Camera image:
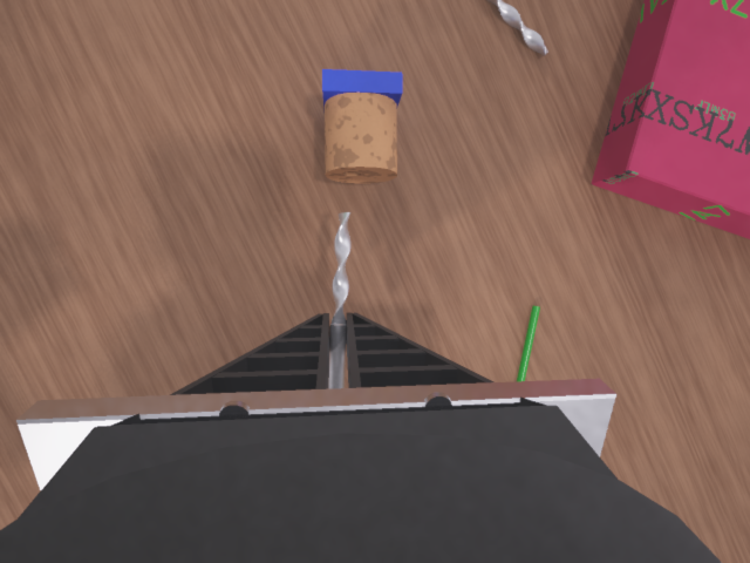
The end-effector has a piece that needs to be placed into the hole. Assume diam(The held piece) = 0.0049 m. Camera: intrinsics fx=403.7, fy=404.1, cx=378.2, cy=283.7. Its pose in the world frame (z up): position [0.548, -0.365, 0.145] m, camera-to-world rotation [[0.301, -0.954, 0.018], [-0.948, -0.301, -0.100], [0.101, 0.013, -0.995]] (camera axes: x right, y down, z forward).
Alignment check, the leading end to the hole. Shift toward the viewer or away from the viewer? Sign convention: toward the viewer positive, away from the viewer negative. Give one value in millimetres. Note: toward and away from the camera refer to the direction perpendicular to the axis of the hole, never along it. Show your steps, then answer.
Leading end at (344, 213), hole at (351, 173)
Gap along the axis ≈ 13.2 mm
Pushed straight in, it lands at (343, 168)
Its miss has a component of 5.2 px toward the viewer
Scale that way ≈ 0.88 px/mm
Offset = 5.2 / 0.88 = 5.9 mm
Answer: -5.9
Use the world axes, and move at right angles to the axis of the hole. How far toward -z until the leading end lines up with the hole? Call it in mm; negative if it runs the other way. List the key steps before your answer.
Move to the right ≈ 2.4 mm, along [0.31, -0.95, 0.03]
Move away from the viewer ≈ 5.9 mm, along [0.01, -0.03, -1.00]
z: 2.4 × 0.03 + 5.9 × -1.0 = -5.8 mm
Answer: +5.8
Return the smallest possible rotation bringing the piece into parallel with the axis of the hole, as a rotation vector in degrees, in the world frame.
[1, -4, 4]
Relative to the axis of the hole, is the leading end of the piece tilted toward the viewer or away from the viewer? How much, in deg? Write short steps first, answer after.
If it were straight, the piece would be seen about 81° from end-on
It's seen about 77° from end-on
Its rear end leans 81 - 77 = 4° toward the viewer, so its leading end points away from the viewer
Answer: away, 4°
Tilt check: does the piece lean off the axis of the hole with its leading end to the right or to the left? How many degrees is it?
right, 3°
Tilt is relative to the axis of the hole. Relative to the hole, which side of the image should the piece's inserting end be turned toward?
Left
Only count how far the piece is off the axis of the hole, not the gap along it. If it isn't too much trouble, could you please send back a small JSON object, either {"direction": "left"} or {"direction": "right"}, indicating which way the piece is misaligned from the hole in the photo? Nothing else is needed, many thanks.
{"direction": "left"}
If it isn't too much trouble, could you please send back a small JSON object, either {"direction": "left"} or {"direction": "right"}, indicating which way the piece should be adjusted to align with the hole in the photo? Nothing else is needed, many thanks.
{"direction": "right"}
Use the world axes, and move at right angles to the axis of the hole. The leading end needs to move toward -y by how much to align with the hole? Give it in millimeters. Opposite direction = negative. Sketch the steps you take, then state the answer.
Move to the right ≈ 2.4 mm, along [0.31, -0.95, 0.03]
Move away from the viewer ≈ 5.9 mm, along [0.01, -0.03, -1.00]
y: 2.4 × -0.95 + 5.9 × -0.03 = -2.5 mm
Answer: +2.5
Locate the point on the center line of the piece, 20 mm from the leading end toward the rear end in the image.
(340, 281)
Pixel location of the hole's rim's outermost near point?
(351, 171)
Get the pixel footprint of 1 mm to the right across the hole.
3.3
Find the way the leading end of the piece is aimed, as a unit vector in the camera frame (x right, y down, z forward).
[0.04, -1.00, 0.06]
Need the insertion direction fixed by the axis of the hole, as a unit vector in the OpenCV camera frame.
[-0.01, -1.00, -0.01]
